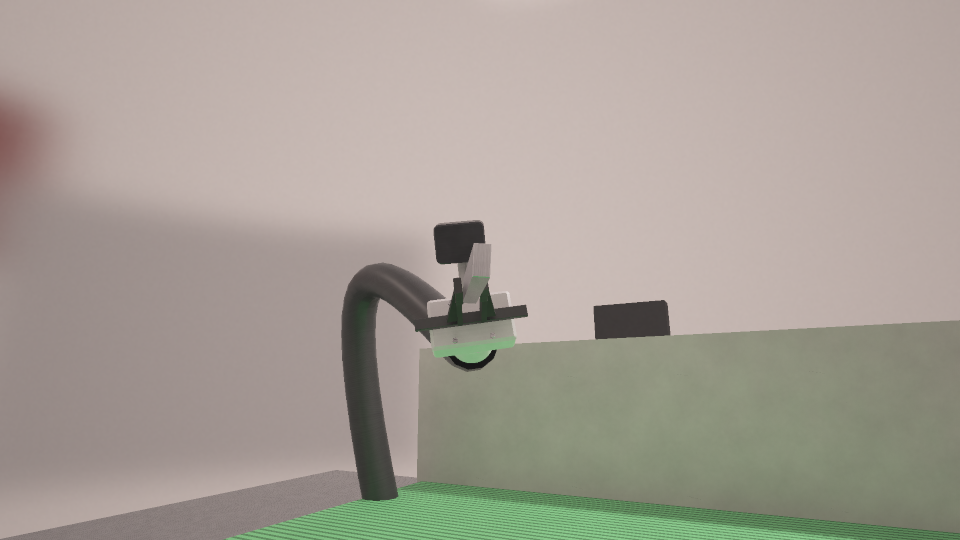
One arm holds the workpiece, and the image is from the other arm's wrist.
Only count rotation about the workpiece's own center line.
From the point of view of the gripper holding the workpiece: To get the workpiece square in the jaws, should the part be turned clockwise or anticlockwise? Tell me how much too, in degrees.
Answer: clockwise, 10.7°
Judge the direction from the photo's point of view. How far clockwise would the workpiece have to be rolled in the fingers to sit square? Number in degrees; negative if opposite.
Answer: -10.7
